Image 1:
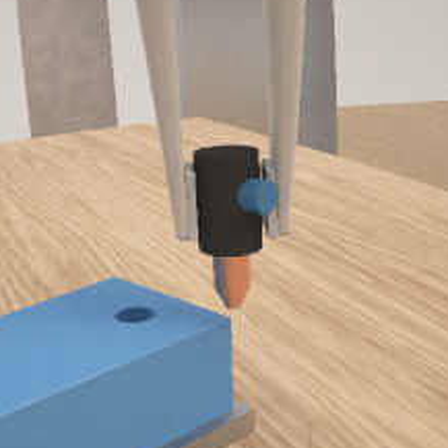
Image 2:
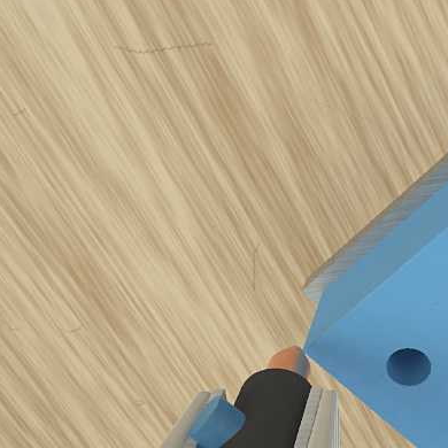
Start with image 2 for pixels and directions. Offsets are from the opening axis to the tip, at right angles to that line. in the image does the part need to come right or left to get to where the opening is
right
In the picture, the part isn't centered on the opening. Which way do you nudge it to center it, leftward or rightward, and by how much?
Rightward, 24.9 mm
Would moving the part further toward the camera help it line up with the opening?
No
